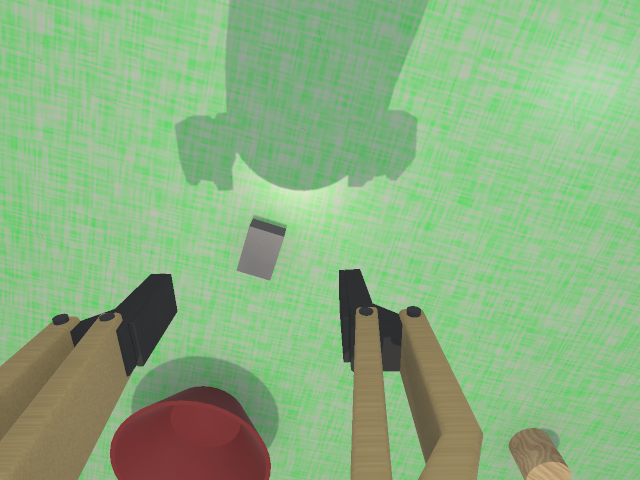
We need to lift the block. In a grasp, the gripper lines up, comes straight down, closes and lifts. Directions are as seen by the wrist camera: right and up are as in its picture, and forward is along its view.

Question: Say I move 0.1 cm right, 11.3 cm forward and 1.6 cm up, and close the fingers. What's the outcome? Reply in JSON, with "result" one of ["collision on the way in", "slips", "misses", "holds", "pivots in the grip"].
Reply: {"result": "holds"}

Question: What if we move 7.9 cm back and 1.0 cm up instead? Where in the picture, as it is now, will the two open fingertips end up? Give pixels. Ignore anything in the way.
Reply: [52, 294] and [355, 287]

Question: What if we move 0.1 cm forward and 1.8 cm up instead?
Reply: [175, 250] and [338, 246]
